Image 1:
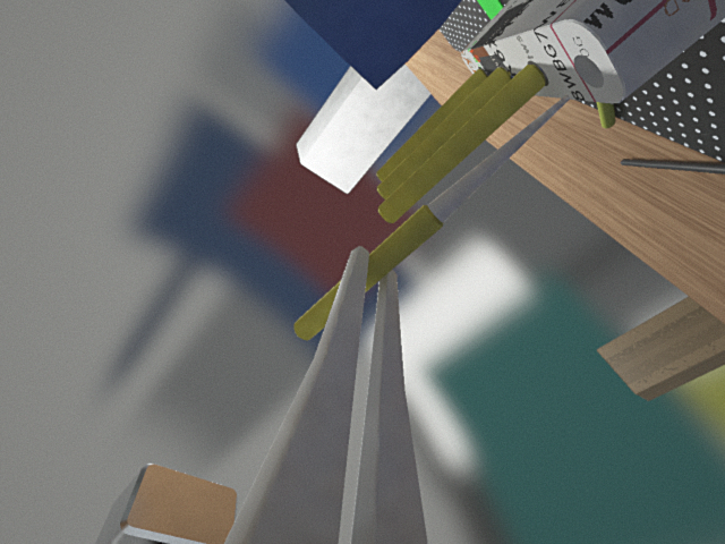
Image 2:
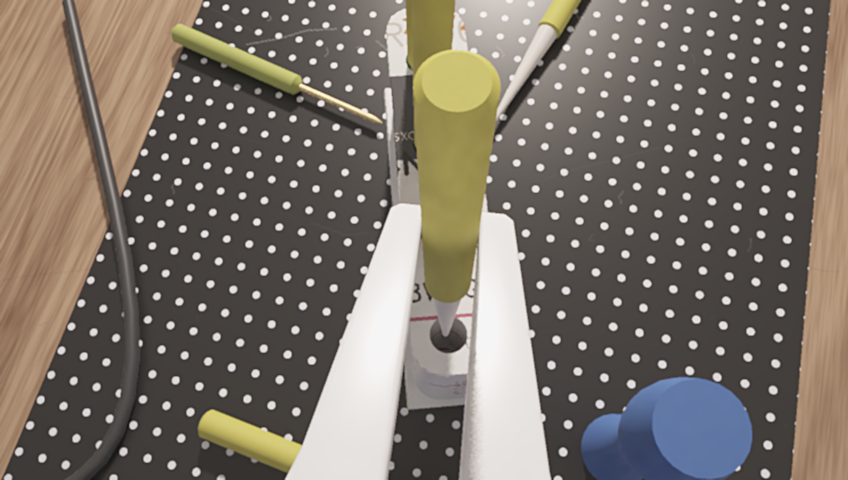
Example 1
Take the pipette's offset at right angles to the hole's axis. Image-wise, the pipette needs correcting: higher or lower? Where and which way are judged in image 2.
Higher
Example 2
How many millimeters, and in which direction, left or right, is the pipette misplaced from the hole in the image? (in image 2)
1.1 mm, left
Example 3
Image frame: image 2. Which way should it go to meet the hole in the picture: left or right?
Right
